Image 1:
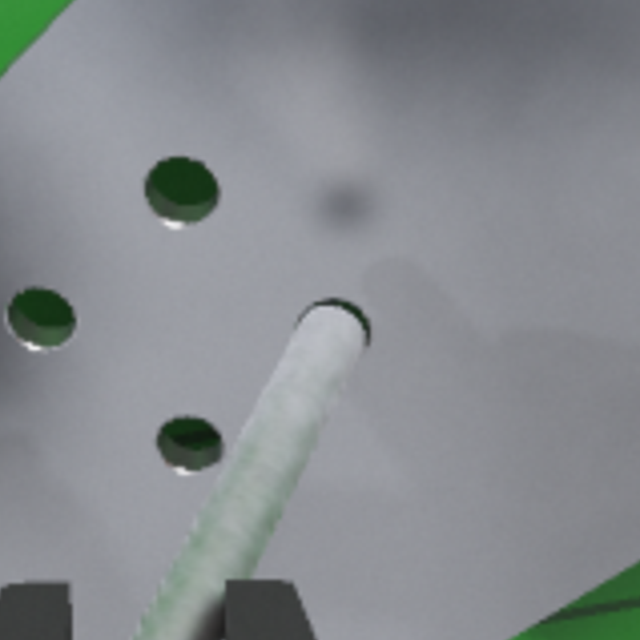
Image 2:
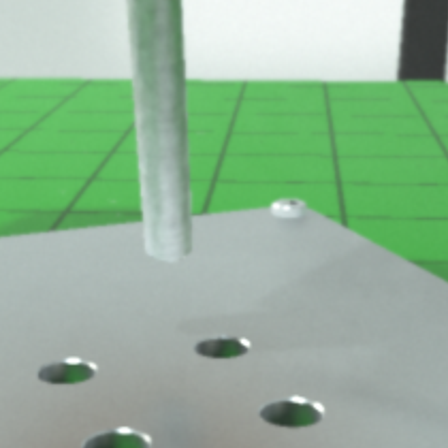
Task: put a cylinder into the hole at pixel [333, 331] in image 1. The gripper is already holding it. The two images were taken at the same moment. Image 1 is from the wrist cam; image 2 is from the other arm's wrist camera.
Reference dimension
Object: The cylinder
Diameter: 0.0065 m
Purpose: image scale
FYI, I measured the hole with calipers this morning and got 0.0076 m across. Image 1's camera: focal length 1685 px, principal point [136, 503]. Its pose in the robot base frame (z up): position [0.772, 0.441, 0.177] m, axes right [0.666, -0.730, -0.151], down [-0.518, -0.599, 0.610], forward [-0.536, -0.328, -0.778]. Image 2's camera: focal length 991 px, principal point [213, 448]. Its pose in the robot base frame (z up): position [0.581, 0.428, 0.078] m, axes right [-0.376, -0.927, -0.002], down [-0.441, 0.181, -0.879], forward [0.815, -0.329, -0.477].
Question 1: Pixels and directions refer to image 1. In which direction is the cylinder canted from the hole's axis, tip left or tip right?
Right

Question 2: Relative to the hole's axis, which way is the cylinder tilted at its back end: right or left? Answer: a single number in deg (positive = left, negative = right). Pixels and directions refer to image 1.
13

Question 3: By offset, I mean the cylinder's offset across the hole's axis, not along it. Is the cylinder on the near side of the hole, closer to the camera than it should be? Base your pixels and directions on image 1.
Yes

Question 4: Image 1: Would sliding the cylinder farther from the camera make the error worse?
No

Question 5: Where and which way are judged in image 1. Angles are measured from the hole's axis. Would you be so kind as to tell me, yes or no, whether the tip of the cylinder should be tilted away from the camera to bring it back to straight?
Yes

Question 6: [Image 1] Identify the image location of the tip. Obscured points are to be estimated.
[335, 329]

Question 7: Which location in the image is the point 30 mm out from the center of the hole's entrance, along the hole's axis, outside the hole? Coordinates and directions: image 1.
[314, 505]

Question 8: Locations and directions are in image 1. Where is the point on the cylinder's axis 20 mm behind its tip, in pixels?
[269, 457]

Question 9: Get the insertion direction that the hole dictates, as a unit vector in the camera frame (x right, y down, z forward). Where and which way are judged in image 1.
[0.15, -0.61, 0.78]

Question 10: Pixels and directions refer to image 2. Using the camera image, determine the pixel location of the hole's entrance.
[221, 346]

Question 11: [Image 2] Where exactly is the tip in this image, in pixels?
[169, 252]

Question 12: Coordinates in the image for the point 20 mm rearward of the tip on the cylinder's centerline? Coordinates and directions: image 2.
[161, 112]

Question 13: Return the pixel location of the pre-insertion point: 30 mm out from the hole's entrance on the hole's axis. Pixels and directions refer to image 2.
[221, 126]

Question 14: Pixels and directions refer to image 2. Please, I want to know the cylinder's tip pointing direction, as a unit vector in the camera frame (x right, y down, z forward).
[0.02, 0.74, 0.67]

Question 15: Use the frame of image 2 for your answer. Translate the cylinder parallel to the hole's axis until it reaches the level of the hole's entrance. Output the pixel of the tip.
[171, 336]

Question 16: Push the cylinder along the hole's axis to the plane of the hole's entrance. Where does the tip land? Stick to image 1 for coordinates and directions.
[342, 264]
